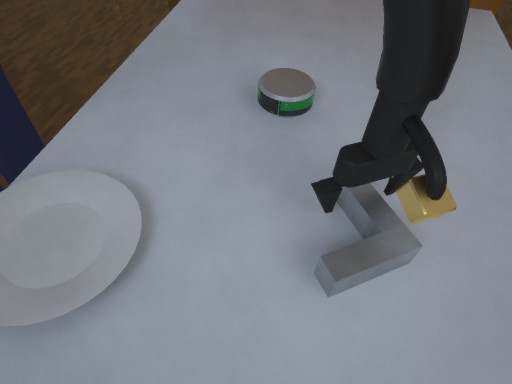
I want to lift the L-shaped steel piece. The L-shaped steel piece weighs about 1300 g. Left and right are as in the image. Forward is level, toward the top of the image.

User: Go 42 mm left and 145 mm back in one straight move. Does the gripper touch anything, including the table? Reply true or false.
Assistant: true
